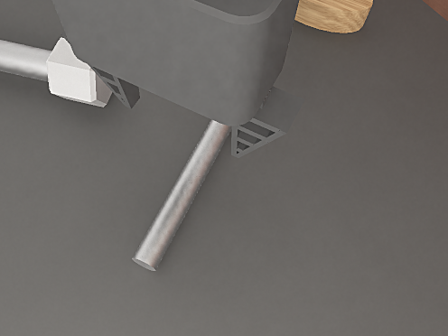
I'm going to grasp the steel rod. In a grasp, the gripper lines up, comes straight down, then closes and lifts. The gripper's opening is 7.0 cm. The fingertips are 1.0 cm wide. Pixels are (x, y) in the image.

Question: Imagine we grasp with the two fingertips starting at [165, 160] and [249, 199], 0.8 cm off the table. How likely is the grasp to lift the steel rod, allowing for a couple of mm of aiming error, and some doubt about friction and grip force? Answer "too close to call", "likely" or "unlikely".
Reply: likely
